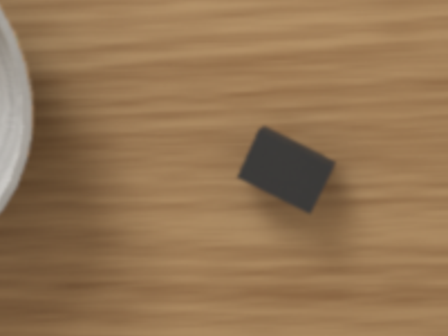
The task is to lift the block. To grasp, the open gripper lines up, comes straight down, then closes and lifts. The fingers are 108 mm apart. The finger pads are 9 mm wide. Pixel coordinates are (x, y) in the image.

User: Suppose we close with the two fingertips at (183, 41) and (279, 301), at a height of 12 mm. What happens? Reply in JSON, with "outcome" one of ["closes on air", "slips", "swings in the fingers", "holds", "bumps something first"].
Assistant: {"outcome": "slips"}
